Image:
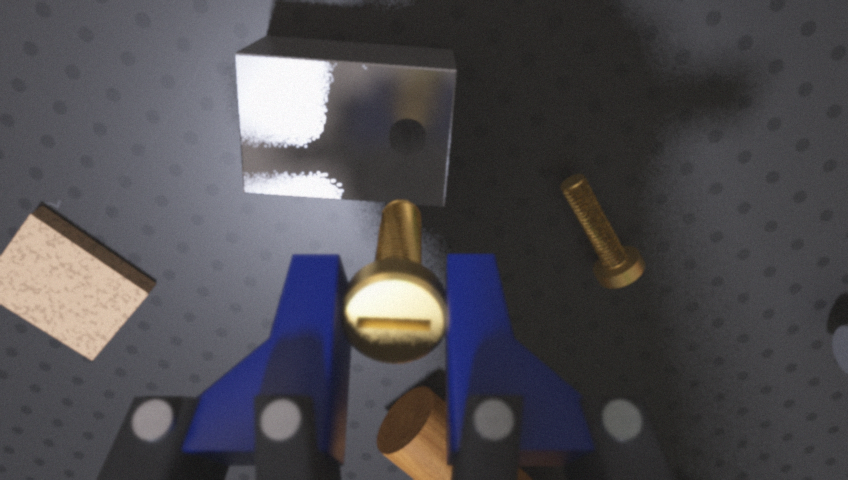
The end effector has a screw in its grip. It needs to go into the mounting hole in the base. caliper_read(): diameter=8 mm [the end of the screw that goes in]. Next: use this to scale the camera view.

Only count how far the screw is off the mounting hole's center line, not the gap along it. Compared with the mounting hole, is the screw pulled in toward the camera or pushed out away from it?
Pushed out
